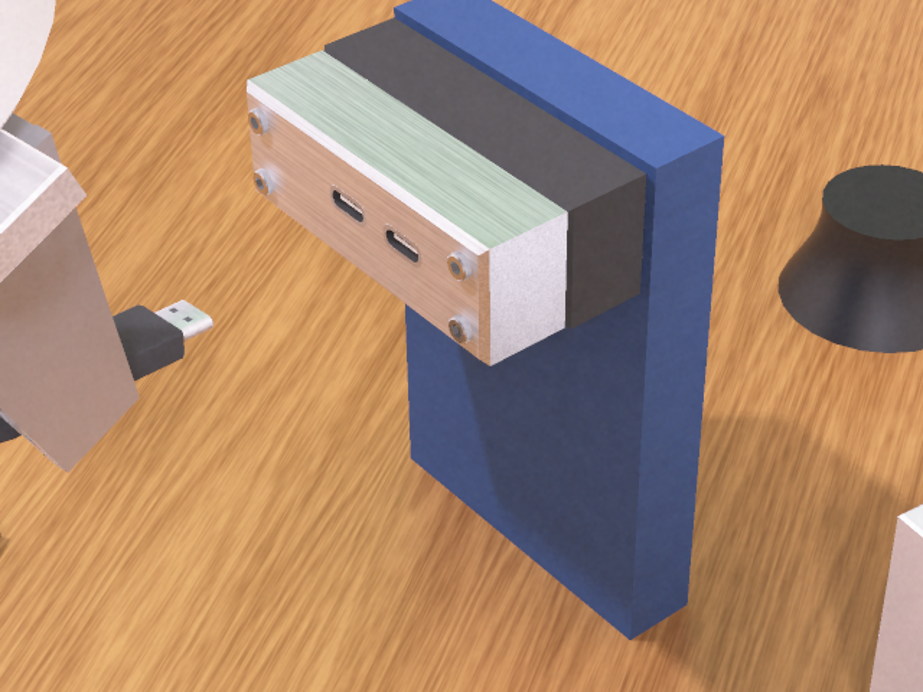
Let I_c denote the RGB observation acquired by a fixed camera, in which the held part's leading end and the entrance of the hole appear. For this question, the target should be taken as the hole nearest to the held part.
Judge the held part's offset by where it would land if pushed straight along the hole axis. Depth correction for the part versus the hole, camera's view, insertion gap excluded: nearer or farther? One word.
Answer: farther
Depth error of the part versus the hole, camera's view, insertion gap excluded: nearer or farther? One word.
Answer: nearer
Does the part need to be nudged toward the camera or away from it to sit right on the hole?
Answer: Away from it
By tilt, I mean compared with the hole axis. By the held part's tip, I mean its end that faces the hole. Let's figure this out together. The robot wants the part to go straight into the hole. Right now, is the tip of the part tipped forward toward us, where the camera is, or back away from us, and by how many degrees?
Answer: Back away from us, 7 degrees.
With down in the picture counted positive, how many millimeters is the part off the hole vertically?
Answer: -4.0 mm
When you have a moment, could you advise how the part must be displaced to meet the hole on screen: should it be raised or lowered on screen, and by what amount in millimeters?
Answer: Lowered, 4.0 mm
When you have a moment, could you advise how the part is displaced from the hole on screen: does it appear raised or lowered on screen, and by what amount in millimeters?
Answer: Raised, 4.0 mm
